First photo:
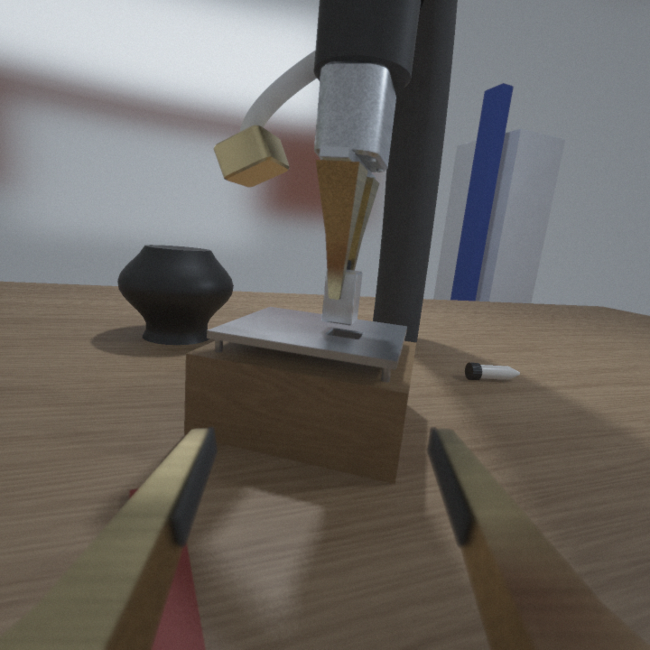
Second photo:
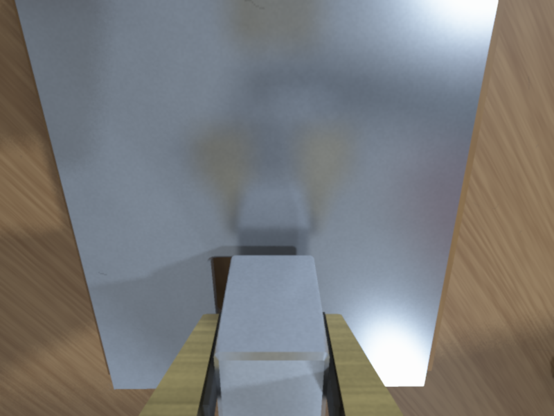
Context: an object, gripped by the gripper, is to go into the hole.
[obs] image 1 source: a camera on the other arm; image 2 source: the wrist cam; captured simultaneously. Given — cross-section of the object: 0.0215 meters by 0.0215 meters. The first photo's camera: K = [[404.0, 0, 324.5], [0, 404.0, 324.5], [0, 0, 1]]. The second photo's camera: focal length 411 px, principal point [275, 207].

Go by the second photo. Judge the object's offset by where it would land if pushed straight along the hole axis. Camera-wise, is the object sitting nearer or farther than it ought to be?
nearer

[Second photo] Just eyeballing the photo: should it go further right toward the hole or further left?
It should go further left.
